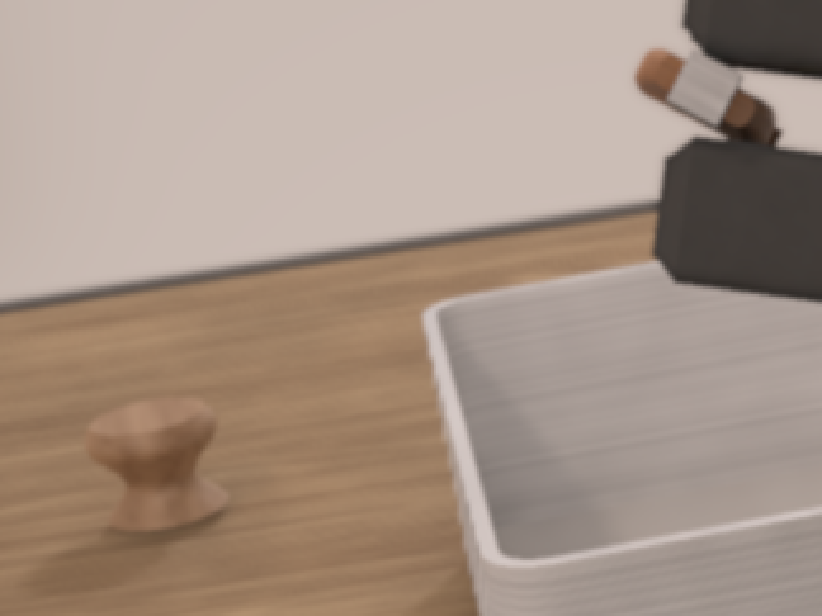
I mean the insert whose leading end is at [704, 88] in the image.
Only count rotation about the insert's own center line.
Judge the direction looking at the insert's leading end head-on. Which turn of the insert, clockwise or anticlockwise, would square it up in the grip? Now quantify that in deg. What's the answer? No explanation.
anticlockwise, 20 degrees
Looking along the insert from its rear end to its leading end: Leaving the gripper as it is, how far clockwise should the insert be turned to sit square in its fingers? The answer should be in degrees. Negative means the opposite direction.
20
